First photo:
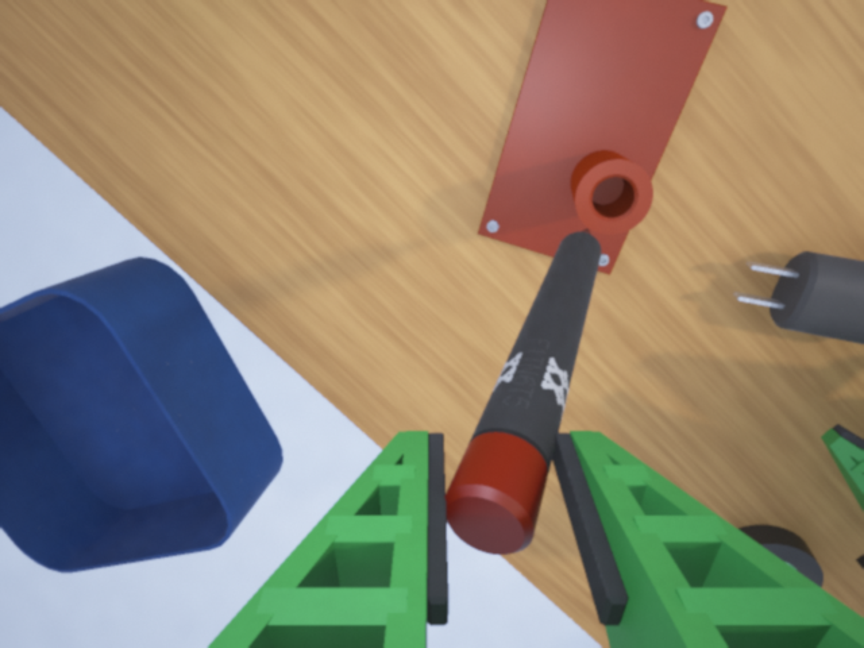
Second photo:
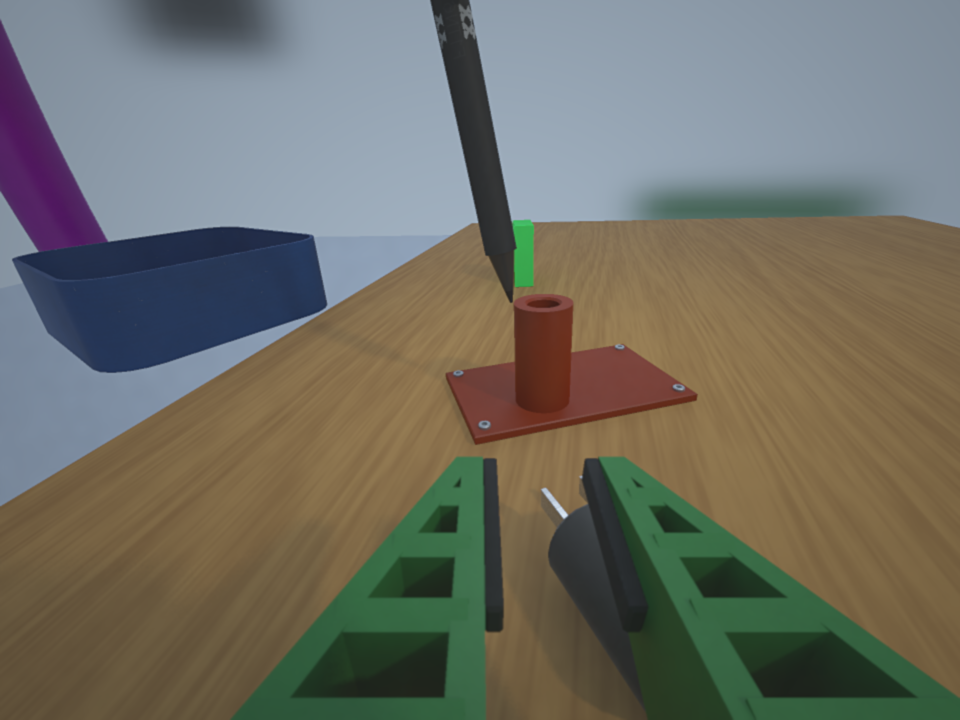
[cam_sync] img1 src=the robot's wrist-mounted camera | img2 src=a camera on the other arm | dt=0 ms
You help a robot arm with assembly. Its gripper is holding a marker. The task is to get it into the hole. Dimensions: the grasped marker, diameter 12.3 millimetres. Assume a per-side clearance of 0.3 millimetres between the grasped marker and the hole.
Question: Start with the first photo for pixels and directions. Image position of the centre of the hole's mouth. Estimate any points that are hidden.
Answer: x=613, y=198

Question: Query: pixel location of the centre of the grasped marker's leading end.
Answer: x=586, y=230

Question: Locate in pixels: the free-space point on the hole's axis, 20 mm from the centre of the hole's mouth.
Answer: x=621, y=209

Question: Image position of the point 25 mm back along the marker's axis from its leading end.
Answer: x=577, y=257

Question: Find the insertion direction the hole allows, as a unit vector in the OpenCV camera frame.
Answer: [0.22, -0.39, 0.90]

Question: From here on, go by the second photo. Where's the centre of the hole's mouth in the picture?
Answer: x=543, y=302

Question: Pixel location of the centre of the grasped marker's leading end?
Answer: x=511, y=302

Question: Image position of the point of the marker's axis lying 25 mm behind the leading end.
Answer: x=498, y=238

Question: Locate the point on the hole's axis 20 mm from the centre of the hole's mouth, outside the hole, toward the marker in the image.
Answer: x=543, y=250

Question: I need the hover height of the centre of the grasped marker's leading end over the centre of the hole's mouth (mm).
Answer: 0.3

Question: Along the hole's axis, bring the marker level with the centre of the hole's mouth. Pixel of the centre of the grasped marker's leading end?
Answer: x=511, y=303

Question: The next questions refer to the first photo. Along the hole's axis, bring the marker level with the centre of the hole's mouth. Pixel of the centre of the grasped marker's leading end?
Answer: x=586, y=230

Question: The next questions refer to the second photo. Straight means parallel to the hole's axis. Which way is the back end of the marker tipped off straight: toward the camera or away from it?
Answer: The back end is tipped away from the camera.

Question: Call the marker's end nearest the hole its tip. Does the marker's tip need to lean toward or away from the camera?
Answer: It needs to lean away from the camera.

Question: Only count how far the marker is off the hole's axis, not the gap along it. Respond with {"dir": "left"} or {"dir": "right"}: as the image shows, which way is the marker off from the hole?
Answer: {"dir": "left"}

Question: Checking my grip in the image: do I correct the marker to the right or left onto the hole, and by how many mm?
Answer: Right, 12.5 mm

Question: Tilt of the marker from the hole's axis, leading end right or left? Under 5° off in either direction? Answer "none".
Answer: Right
